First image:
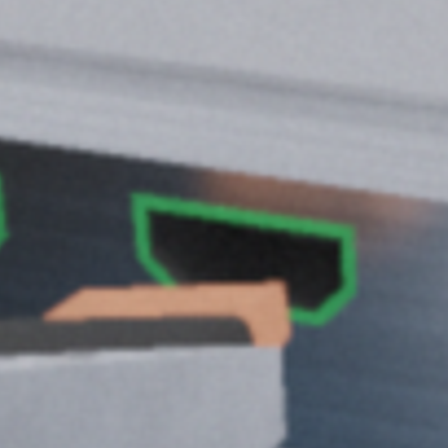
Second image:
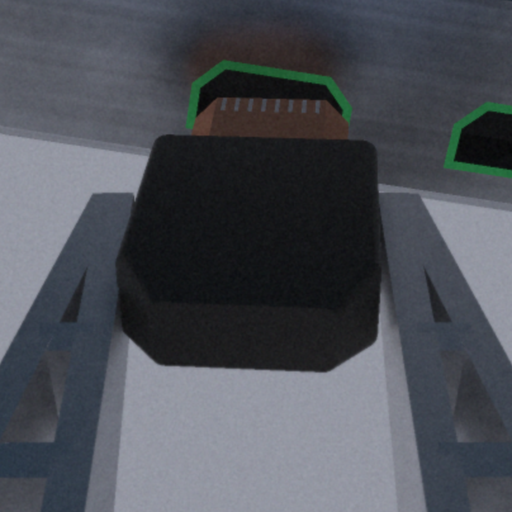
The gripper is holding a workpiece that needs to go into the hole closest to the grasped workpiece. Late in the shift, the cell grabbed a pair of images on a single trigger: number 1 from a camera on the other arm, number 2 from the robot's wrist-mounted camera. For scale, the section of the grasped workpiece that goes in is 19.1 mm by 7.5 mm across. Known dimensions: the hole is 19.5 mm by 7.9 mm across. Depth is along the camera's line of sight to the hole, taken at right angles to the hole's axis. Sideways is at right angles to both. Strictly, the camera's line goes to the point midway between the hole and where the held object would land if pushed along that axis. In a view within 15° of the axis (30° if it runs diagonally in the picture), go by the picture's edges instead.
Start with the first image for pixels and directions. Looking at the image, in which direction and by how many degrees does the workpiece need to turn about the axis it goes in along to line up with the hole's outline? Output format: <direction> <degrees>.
clockwise 9
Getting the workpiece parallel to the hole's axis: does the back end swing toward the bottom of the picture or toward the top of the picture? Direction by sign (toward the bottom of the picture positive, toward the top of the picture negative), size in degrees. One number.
+4
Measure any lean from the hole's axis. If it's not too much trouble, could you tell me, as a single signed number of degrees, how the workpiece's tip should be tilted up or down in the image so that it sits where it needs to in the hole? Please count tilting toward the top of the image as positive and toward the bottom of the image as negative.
+4°
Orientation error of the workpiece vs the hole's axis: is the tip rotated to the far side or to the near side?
far side
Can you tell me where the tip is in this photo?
(190, 327)
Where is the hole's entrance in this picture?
(245, 262)
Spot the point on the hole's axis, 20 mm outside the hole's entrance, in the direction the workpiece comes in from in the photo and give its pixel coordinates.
(139, 361)
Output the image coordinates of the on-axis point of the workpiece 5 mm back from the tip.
(165, 345)
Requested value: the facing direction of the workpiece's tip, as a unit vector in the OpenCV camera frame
[0.38, -0.37, 0.85]
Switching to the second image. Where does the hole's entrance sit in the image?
(270, 104)
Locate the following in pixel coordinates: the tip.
(271, 125)
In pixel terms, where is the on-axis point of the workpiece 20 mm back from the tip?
(260, 206)
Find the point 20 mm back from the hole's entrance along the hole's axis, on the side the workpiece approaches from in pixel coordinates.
(273, 156)
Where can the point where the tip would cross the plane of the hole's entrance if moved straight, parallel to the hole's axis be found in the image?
(270, 97)
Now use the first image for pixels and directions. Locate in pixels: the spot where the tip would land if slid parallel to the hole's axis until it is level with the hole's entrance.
(248, 272)
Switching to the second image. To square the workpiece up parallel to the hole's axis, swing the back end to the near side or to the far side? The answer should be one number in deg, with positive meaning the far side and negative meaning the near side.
-8
